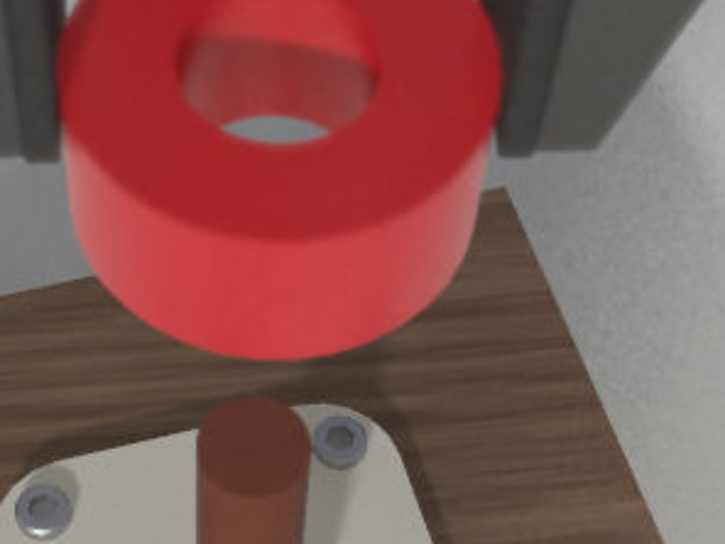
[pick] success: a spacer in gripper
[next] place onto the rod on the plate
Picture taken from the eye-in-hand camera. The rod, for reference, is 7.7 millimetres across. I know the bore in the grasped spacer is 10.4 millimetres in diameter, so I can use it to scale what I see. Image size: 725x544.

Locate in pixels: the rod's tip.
x=253, y=445
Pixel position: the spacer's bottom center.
x=272, y=189
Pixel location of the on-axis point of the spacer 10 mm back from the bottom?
x=278, y=71
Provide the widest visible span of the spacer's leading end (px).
404 px
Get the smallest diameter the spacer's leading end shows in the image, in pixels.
323 px
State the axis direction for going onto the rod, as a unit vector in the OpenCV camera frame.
[0.01, 0.57, 0.82]
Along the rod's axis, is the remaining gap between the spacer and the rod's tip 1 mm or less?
No
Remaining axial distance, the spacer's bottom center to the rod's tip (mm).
26.9 mm
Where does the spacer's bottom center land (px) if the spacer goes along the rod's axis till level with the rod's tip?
x=261, y=432
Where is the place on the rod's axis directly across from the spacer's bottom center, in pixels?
x=263, y=204
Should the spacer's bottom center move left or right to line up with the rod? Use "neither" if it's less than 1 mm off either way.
neither
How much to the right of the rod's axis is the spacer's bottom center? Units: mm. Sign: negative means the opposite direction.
0.5
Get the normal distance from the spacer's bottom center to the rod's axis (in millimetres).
1.1 mm
